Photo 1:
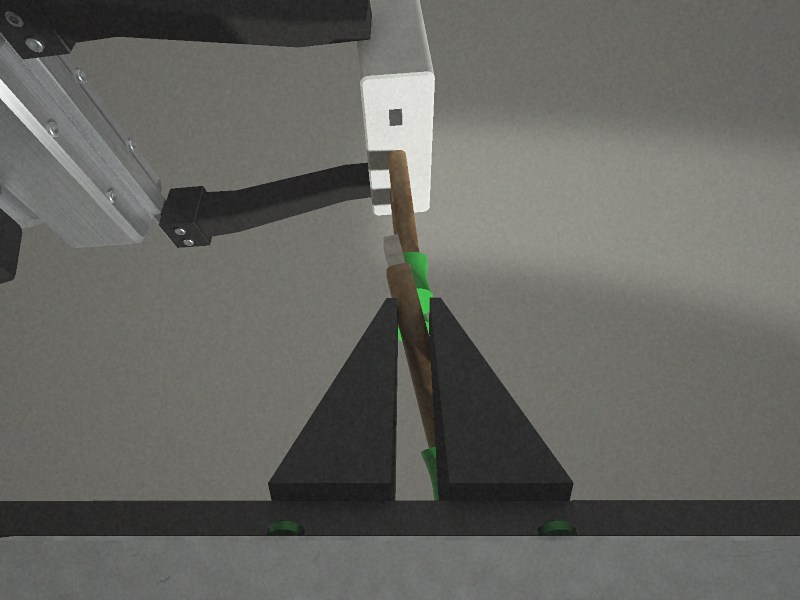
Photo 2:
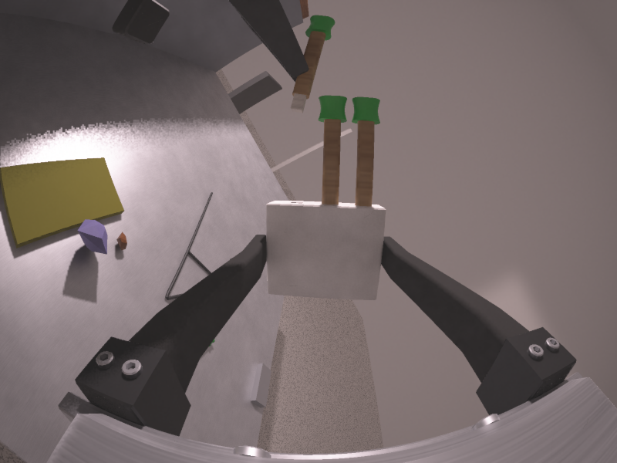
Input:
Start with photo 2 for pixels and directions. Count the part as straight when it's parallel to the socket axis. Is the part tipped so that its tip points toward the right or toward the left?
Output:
Its tip points toward the left.

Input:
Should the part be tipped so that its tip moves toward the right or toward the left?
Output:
Its tip should move toward the right.

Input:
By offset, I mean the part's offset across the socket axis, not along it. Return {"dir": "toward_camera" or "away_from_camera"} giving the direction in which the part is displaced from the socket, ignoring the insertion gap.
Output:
{"dir": "toward_camera"}

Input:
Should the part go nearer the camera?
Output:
No

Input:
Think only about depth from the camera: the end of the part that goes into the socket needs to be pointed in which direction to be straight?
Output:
Away from the camera

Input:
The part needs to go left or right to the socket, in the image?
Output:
Right

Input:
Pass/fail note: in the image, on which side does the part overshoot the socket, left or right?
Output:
Left

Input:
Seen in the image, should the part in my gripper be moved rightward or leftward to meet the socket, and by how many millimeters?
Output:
Rightward, 1.4 mm
